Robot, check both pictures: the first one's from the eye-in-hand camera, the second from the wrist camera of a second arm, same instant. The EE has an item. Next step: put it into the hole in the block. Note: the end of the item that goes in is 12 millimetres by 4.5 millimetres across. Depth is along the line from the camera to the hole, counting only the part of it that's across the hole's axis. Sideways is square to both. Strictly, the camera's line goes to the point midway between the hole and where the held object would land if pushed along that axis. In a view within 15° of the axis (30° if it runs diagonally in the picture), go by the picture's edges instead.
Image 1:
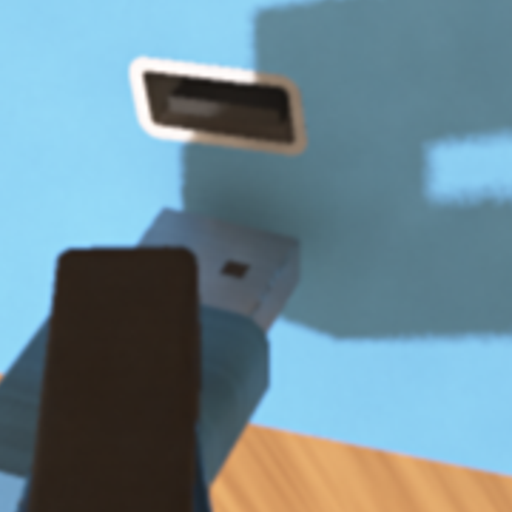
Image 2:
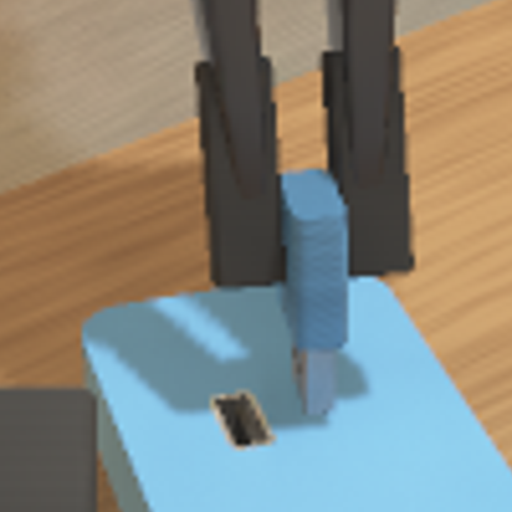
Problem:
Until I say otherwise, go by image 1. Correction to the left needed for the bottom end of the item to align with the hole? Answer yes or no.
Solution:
yes
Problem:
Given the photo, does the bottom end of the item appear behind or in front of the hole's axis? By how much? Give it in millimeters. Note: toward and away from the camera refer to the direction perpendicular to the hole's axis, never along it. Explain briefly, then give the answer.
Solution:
Image 1: leading end at [232, 242], hole at [217, 106]
Image 2: leading end at [313, 394], hole at [241, 420]
Let g be the gap along the axis, d the offset away from image 1's camera, and s the offset to the right in image 1
s ≈ 7.4 mm
In image 1 it looks 7.7 mm out along the axis: 0.67 g + 0.74 d - 0.03 s = 7.7
In image 2 it looks 3.8 mm out along the axis: 0.82 g - 0.23 d + 0.52 s = 3.8
Solving: g = 2.3 mm, d = 8.6 mm
Final answer: 8.6 mm behind
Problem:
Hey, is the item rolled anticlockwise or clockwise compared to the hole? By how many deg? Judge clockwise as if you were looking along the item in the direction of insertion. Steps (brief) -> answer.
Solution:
Across its leading end, its midline runs from [164, 226] to [301, 259]
Matched to the hole, that would run from [165, 233] to [301, 251]
So it's rolled about 7° clockwise
Final answer: 7° clockwise
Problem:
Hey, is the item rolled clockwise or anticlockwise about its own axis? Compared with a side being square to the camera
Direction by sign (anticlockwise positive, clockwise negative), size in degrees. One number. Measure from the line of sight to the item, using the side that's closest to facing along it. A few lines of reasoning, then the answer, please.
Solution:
Across its leading end, its midline runs from [164, 226] to [301, 259]
Square to the camera, that would run from [170, 201] to [293, 283]
So it's rolled about 27° anticlockwise
Final answer: 27
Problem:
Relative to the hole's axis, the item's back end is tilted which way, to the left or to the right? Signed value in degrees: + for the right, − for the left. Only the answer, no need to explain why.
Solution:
2
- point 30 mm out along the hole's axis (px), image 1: [27, 340]
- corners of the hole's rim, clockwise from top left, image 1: [140, 68], [288, 86], [296, 145], [151, 125]
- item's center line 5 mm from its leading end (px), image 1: [207, 279]
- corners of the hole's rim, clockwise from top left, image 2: [213, 400], [247, 394], [270, 441], [236, 446]
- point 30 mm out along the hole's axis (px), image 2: [238, 245]
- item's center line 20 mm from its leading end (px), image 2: [312, 276]
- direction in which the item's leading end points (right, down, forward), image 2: [0.06, 0.86, 0.51]
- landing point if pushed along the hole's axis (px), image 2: [313, 406]
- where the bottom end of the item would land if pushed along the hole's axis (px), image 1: [243, 227]
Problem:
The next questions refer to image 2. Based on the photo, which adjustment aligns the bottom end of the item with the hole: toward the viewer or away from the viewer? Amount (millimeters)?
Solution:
3.6 mm toward
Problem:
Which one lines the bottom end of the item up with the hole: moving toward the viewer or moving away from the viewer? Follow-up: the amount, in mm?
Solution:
3.6 mm toward
